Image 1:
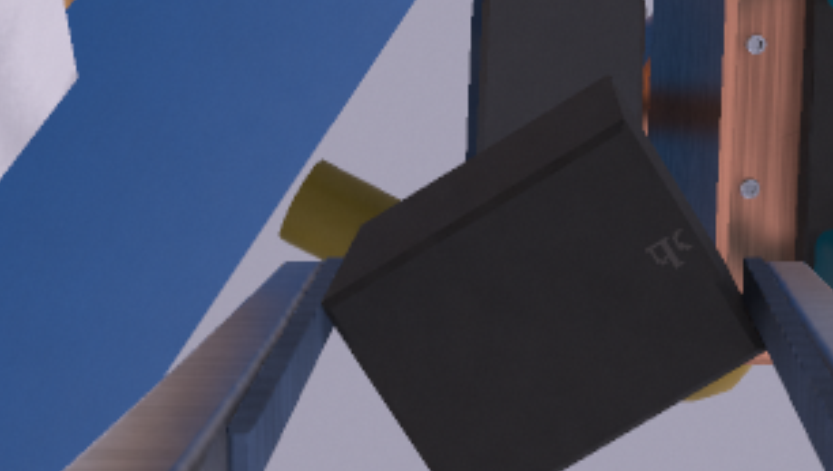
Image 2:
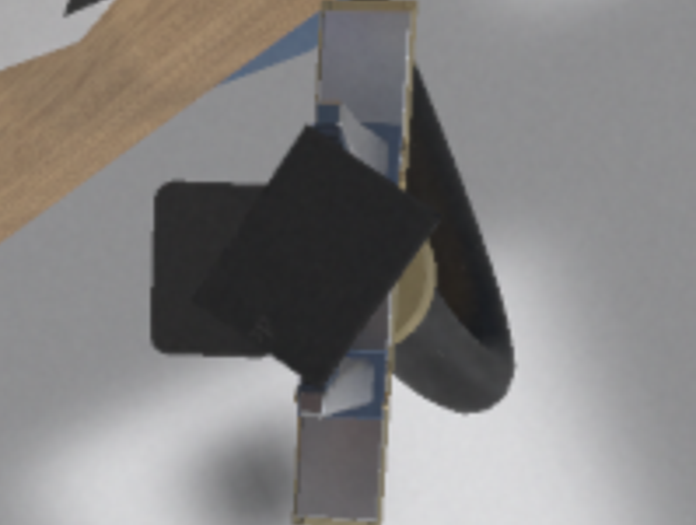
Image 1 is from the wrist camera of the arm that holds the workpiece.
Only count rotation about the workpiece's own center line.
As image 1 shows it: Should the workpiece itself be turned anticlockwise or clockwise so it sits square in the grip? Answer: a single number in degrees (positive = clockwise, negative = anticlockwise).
32
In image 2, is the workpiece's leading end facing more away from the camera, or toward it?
toward
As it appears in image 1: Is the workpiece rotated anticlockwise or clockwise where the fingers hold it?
anticlockwise
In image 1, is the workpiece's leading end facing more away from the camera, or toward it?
away
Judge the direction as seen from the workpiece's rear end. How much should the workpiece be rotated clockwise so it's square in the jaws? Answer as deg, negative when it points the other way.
32
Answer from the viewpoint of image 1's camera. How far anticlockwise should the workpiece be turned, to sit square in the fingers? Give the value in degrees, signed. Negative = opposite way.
-32
